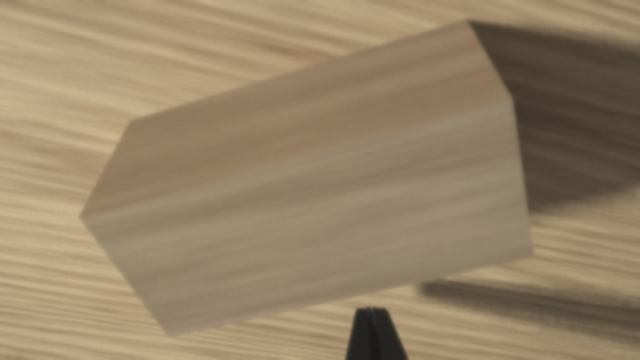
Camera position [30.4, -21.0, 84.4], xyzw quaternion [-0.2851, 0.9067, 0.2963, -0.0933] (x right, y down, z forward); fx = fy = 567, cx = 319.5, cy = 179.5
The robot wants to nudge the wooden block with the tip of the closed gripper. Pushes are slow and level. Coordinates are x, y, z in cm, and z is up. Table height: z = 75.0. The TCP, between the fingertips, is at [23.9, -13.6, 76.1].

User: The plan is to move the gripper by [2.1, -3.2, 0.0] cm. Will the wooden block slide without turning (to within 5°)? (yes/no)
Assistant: no

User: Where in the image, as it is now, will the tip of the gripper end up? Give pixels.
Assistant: [388, 175]
